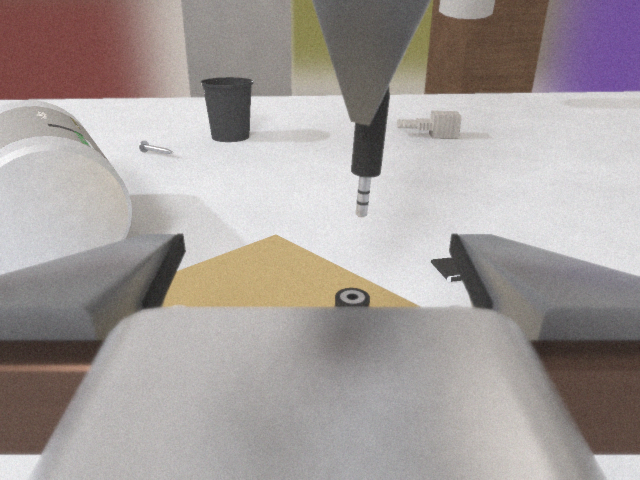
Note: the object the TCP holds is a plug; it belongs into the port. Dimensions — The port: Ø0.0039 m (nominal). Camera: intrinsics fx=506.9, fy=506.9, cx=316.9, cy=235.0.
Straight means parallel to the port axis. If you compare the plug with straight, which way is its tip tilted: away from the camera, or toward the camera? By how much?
Away from the camera, 4 degrees

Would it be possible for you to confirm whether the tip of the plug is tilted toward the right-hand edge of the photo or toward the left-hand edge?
It is tilted toward the left-hand edge.

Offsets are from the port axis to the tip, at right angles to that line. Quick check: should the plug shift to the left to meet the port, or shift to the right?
It should shift to the left.

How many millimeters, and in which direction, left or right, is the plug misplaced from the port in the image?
1.5 mm, right
